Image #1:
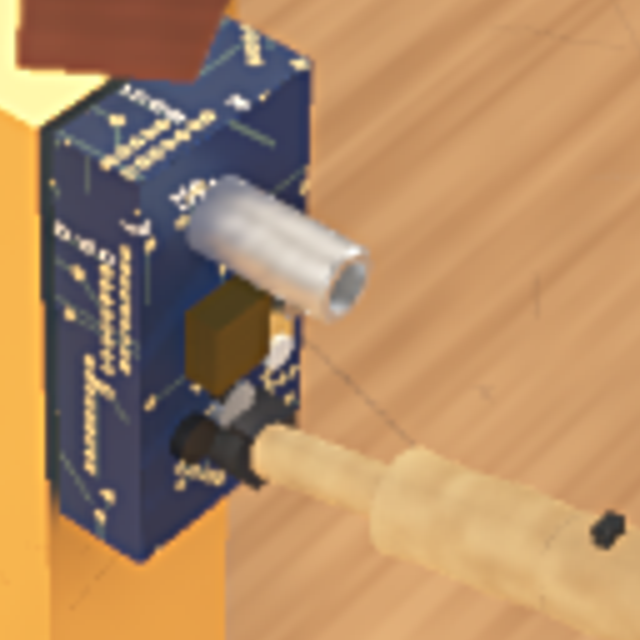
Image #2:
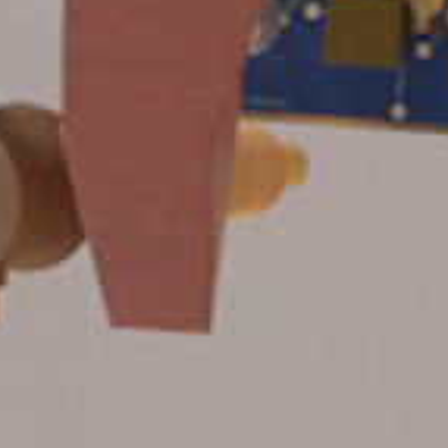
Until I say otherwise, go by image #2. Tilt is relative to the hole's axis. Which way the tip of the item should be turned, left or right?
It should be turned to the left.
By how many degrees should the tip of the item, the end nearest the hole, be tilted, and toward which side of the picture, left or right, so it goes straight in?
10° to the left
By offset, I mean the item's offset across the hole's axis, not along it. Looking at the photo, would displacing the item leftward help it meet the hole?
Yes
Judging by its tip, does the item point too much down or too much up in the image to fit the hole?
down
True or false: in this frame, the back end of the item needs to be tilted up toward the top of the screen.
False
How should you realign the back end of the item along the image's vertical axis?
Tilt it down
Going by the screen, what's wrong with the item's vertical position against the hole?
It's low
